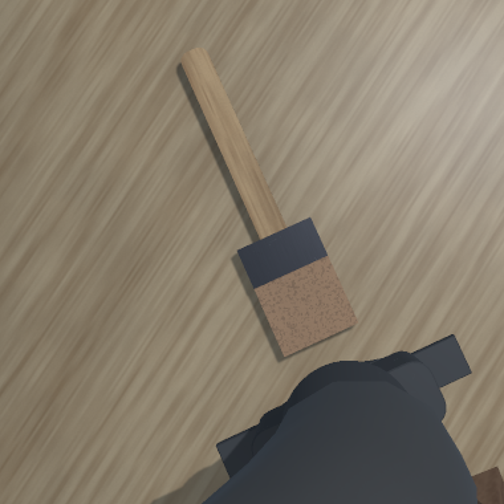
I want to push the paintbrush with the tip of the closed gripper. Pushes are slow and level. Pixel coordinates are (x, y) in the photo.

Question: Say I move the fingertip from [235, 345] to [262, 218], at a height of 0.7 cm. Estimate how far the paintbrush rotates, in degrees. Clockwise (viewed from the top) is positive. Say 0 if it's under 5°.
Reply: 0
